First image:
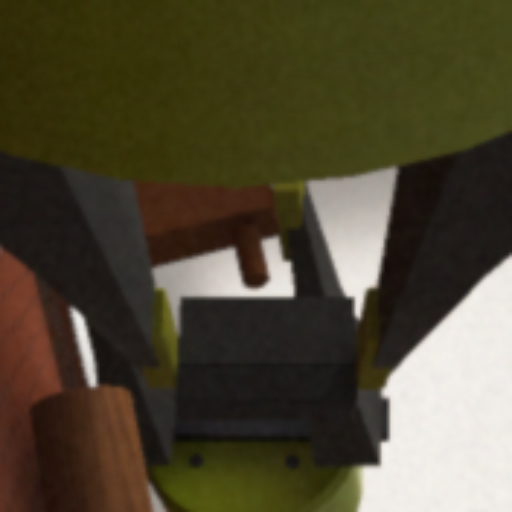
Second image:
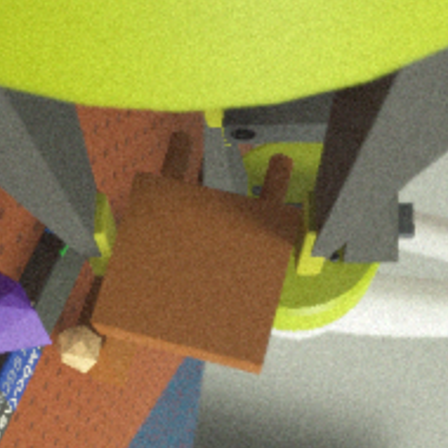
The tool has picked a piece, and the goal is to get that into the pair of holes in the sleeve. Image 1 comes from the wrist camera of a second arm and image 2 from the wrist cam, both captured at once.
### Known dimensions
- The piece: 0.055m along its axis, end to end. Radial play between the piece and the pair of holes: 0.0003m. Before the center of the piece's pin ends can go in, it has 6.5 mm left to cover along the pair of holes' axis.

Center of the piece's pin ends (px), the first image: (200, 297)
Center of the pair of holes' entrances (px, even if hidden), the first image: (267, 308)
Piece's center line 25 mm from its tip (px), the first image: (181, 206)
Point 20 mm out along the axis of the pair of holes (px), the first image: (268, 229)
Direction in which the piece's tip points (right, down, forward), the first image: [0.19, 0.91, -0.36]
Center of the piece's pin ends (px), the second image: (232, 146)
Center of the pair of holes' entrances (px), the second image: (293, 133)
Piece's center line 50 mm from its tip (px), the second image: (182, 330)
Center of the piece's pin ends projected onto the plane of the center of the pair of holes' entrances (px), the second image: (233, 123)
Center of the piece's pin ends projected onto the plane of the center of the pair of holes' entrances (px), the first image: (199, 322)
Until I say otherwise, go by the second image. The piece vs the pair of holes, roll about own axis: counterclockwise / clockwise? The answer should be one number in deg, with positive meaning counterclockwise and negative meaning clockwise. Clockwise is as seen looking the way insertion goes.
-5.4
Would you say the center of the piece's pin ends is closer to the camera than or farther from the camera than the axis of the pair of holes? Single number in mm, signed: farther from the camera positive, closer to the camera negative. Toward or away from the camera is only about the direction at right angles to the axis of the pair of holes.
-5
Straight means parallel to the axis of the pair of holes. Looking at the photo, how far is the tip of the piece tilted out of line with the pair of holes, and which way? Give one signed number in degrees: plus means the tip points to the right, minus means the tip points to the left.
12.3°
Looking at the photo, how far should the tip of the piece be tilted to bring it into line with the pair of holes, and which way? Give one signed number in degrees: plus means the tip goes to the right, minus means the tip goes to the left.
-12.3°
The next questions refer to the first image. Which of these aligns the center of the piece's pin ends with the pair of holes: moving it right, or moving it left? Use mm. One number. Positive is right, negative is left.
15
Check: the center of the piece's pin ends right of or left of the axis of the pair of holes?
Left
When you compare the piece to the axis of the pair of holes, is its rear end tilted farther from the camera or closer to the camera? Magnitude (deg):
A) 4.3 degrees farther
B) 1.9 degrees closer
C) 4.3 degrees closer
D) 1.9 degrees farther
D
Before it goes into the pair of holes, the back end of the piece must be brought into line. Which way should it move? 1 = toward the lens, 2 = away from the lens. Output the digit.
1
